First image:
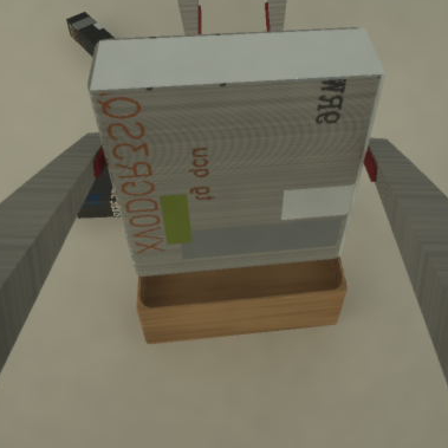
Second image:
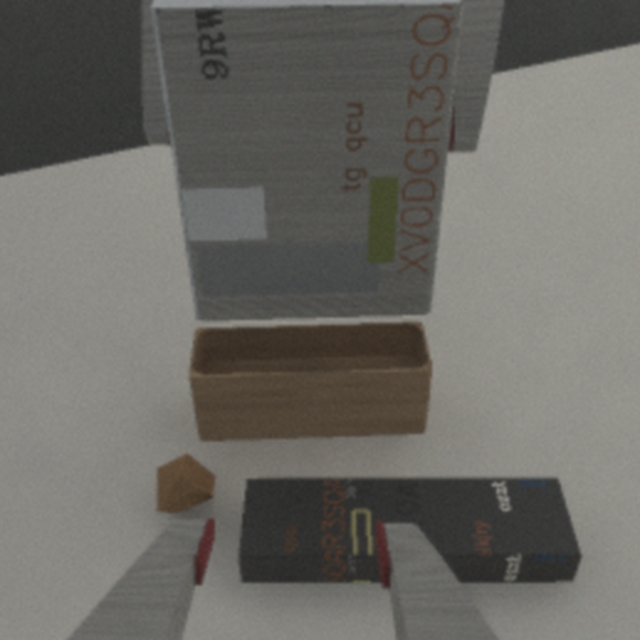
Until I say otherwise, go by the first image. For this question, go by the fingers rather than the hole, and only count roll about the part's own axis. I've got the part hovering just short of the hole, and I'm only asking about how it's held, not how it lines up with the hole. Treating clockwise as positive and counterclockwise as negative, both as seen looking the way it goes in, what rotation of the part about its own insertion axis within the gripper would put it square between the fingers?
6°
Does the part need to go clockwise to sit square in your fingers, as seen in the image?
Yes
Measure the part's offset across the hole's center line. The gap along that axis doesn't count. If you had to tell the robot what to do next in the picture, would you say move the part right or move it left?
I'd say move it right.
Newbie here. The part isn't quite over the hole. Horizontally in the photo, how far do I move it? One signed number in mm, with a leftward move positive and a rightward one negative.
-1.7 mm
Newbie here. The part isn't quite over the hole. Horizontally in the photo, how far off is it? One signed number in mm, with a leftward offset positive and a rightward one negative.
+1.7 mm
